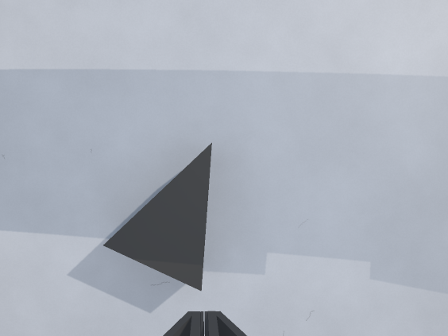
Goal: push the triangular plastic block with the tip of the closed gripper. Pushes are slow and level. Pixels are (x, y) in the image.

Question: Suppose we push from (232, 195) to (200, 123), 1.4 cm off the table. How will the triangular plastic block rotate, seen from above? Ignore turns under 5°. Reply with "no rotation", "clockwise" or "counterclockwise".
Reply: counterclockwise

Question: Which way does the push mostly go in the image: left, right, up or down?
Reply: up
